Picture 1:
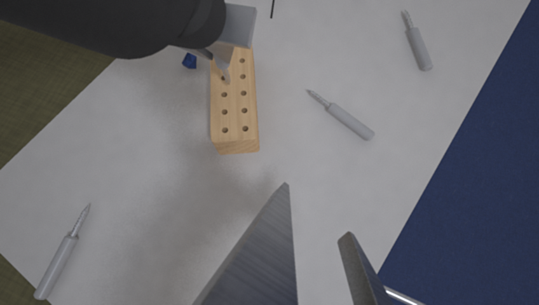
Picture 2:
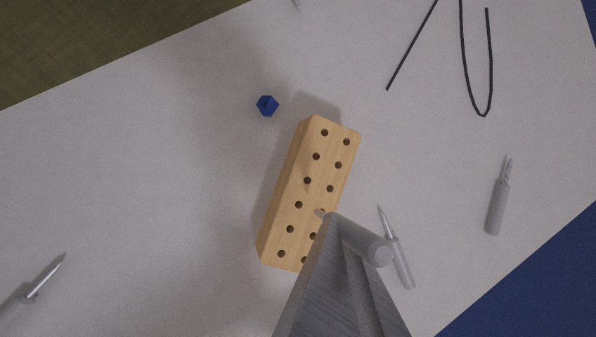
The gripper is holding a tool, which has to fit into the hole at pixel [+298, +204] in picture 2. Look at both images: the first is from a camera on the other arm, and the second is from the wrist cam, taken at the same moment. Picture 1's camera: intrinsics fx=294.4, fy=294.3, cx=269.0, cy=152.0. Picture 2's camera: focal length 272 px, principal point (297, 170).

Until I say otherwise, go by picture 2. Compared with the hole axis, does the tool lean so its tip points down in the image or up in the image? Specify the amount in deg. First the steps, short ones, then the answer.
Tip at (314, 209)
50 mm back along its center line: (344, 229)
If it were straight, that would be at (344, 228)
The difference has a component of 0.9 px down in the image
At about 1.91 px/mm, that's 0.9 / 1.91 = 0.5 mm
Its tail end leans asin(0.5 / 50) = 1° that way, so its tip points up in the image
Final answer: 1° up

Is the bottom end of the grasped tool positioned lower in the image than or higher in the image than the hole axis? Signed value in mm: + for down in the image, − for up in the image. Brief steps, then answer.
Tip at (314, 209), hole at (298, 204)
Gap along the axis ≈ 14.6 mm
Pushed straight in, it lands at (308, 206)
Its miss has a component of 2.0 px down in the image
Scale that way ≈ 1.33 px/mm
Offset = 2.0 / 1.33 = 1.5 mm
Final answer: 1.5

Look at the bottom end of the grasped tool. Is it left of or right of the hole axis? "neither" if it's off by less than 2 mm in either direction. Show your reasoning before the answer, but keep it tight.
Tip at (314, 209), hole at (298, 204)
Gap along the axis ≈ 14.6 mm
Pushed straight in, it lands at (308, 206)
Its miss has a component of 9.5 px right
Scale that way ≈ 1.29 px/mm
Offset = 9.5 / 1.29 = 7.4 mm
Final answer: Right
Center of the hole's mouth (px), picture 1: (224, 94)
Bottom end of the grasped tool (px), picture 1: (229, 84)
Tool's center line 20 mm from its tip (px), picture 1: (225, 72)
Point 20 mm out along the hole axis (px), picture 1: (220, 83)
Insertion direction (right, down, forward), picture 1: [0.02, 0.33, 0.94]
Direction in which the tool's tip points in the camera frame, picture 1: [0.03, 0.32, 0.95]
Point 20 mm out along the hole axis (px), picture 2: (306, 209)
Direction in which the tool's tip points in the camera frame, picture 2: [-0.25, -0.06, 0.97]
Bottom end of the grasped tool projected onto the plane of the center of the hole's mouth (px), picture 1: (231, 93)

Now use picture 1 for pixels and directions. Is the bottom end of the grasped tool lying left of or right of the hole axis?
Right

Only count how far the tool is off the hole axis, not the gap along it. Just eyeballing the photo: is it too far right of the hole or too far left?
It's too far right.
